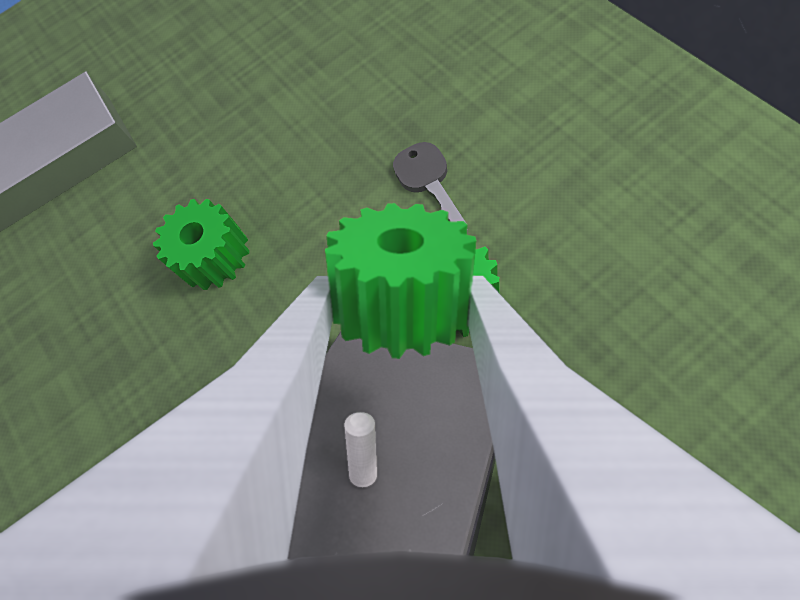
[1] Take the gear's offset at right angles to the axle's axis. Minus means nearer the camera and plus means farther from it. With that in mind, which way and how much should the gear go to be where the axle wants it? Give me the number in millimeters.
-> -11 mm
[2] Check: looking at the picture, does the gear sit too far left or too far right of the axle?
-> Too far right
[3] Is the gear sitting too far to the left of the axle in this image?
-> No
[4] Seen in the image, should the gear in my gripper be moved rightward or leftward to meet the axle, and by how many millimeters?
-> Leftward, 11 mm
